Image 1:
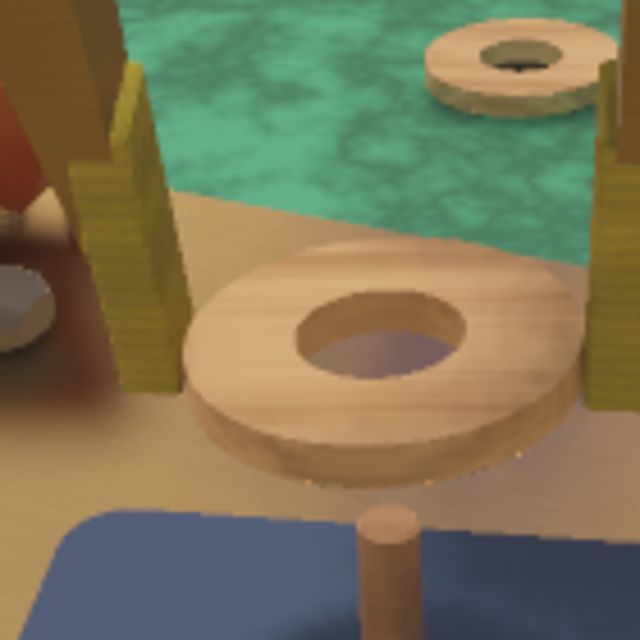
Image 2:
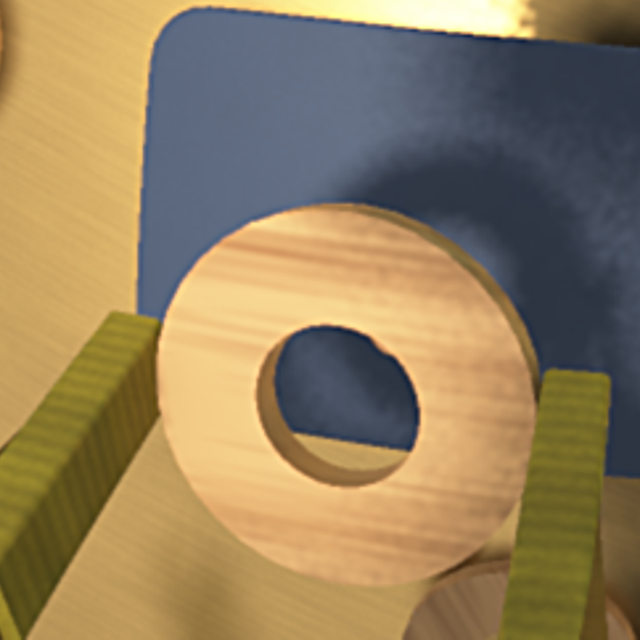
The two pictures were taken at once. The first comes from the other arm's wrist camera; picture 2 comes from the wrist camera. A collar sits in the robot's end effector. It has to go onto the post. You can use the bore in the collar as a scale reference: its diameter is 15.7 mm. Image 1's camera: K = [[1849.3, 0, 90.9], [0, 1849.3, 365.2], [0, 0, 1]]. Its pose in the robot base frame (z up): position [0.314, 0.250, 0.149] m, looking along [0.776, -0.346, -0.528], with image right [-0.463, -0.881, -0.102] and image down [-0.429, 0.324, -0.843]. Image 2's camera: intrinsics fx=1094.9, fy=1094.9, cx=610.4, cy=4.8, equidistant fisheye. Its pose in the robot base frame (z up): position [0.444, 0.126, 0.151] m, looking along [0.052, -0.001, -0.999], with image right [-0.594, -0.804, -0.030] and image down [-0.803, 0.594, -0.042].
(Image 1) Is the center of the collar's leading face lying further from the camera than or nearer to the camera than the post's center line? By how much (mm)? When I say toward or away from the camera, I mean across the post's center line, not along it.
1.7 mm nearer
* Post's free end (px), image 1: [388, 520]
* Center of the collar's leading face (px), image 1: [382, 375]
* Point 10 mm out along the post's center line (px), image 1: [387, 437]
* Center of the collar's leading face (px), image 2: [351, 393]
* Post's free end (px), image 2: [395, 329]
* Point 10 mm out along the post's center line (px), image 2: [373, 353]
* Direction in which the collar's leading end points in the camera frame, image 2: [0.08, 0.04, 1.00]
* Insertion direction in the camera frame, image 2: [0.03, 0.04, 1.00]
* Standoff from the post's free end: 18.2 mm
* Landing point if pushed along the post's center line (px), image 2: [394, 343]
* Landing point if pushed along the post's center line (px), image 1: [386, 531]
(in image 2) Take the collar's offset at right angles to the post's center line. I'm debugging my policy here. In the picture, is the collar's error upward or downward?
Downward
